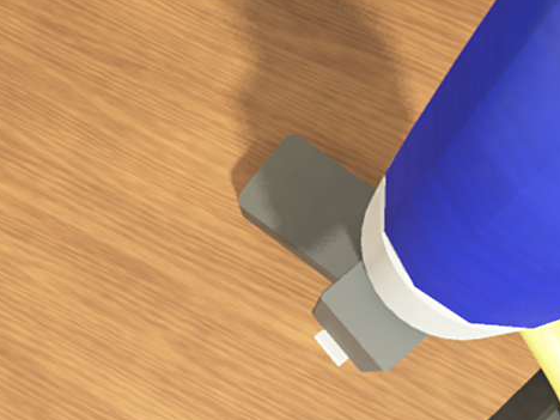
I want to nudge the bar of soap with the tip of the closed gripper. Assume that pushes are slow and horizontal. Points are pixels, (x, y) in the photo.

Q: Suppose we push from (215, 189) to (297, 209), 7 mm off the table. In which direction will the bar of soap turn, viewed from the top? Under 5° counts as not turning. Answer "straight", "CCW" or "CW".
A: straight
